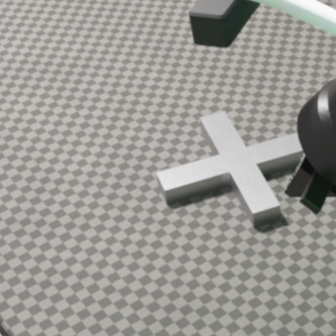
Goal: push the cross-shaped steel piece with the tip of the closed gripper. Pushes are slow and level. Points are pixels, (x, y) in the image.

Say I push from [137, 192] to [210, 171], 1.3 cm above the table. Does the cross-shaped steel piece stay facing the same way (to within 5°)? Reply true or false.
true
